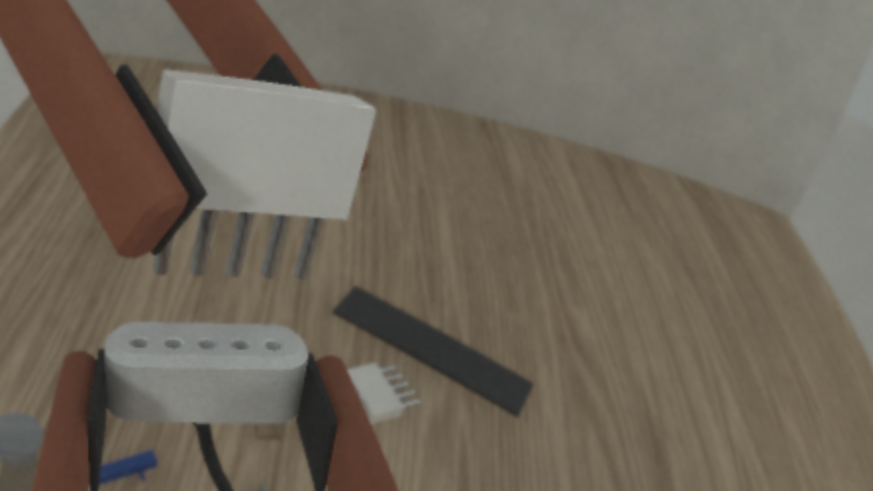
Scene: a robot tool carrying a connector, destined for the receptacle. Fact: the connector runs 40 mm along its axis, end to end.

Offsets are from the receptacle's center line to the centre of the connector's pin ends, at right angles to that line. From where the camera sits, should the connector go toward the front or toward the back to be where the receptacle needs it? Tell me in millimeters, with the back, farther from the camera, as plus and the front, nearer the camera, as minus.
+9.5 mm
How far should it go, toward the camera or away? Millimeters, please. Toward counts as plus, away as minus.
-9.5 mm
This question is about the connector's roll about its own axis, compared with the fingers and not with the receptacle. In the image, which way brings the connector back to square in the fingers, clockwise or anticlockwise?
anticlockwise
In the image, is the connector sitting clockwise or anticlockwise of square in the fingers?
clockwise
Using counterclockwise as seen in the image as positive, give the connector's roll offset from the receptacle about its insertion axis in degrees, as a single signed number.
14
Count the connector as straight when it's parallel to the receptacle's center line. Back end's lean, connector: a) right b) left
a
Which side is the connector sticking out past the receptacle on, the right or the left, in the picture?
right
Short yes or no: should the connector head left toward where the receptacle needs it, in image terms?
Yes
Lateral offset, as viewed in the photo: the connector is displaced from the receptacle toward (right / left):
Right
